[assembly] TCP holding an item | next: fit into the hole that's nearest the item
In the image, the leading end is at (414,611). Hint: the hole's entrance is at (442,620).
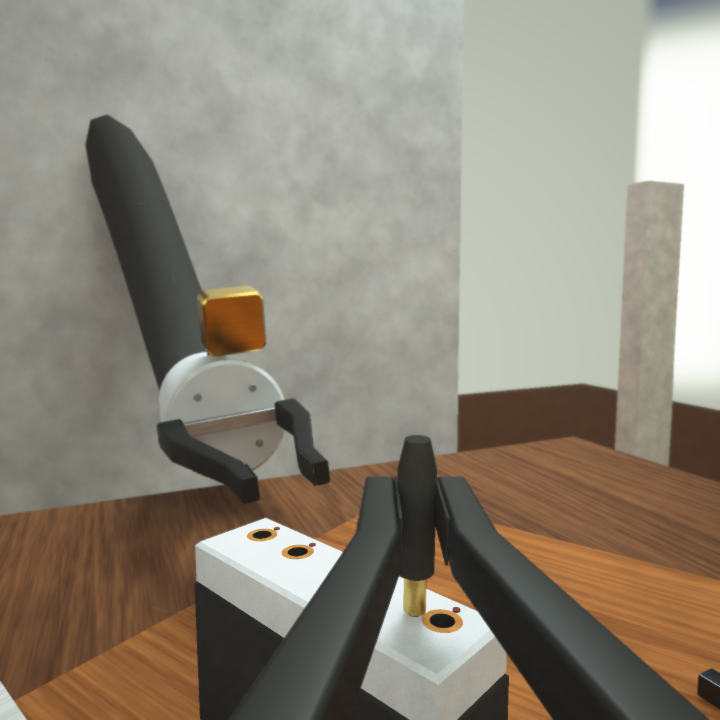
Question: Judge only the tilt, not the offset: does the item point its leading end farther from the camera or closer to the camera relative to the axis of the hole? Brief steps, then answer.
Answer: If it were straight, the item would be seen about 59° from end-on
It's seen about 55° from end-on
Its top leans 59 - 55 = 4° closer to the camera, so its leading end points farther from the camera
Answer: farther
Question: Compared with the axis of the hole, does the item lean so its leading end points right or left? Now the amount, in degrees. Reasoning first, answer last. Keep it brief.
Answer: Leading end at (414,611)
30 mm back along its center line: (416,494)
If it were straight, that would be at (415,490)
The difference has a component of 1.8 px right
At about 4.37 px/mm, that's 1.8 / 4.37 = 0.4 mm
Its top leans asin(0.4 / 30) = 1° that way, so its leading end points left
Answer: left, 1 deg
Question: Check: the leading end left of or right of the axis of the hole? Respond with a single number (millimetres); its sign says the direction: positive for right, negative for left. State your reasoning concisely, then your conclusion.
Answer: Leading end at (414,611), hole at (442,620)
Gap along the axis ≈ 0.3 mm
Pushed straight in, it lands at (414,613)
Its miss has a component of 27.8 px left
Scale that way ≈ 4.29 px/mm
Offset = 27.8 / 4.29 = 6.5 mm
Answer: -6.5
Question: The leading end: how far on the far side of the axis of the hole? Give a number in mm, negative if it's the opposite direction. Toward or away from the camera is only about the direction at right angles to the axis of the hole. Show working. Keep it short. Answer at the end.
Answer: Leading end at (414,611), hole at (442,620)
Gap along the axis ≈ 0.3 mm
Pushed straight in, it lands at (414,613)
Its miss has a component of 6.0 px farther from the camera
Scale that way ≈ 2.41 px/mm
Offset = 6.0 / 2.41 = 2.5 mm
Answer: 2.5
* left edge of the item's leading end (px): (406,611)
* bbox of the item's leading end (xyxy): [406, 606, 422, 617]
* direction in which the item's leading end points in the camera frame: [0.00, 0.98, 0.19]
